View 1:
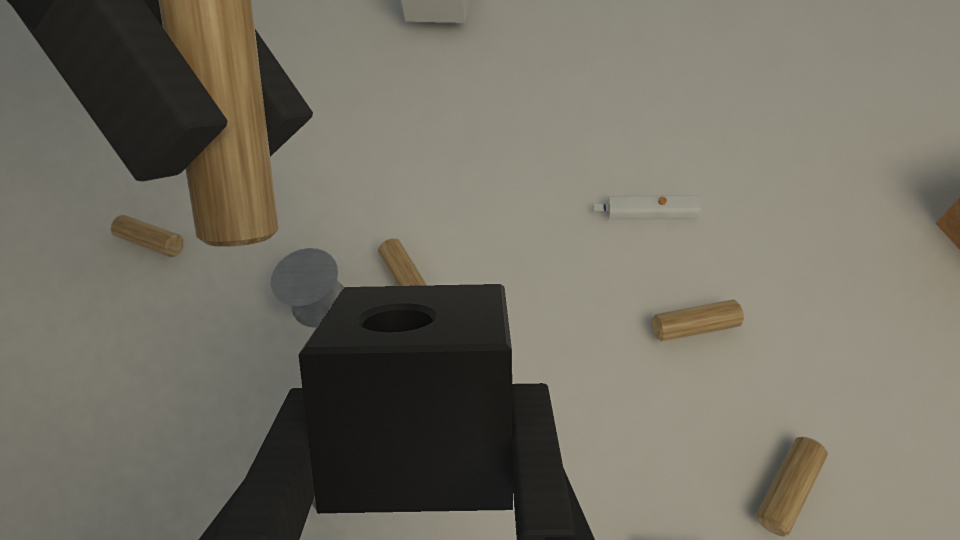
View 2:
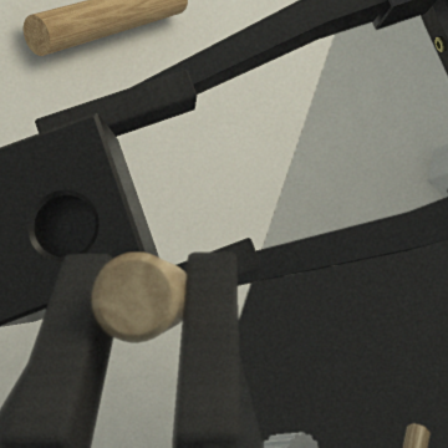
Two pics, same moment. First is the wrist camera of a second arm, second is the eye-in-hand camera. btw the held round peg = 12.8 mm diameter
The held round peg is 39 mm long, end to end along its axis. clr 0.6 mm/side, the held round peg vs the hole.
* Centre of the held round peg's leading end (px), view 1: (239, 238)
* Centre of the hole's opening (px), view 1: (397, 316)
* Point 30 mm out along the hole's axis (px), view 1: (387, 167)
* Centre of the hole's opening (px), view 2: (63, 225)
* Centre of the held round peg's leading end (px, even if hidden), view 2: (160, 295)
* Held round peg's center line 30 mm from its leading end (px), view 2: (142, 296)
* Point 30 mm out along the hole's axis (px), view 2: (28, 211)
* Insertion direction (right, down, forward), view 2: [0.01, 0.23, 0.97]
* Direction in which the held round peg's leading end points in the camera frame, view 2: [0.01, 0.23, 0.97]
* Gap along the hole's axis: 21 mm
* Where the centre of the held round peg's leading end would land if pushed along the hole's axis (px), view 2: (169, 295)
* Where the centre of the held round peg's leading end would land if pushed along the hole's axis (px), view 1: (255, 355)

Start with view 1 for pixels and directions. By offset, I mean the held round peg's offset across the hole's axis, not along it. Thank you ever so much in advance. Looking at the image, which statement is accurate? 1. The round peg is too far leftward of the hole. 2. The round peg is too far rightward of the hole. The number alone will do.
1

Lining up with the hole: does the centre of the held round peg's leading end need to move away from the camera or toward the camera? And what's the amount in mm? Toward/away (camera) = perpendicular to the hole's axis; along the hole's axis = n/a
Away, 11 mm
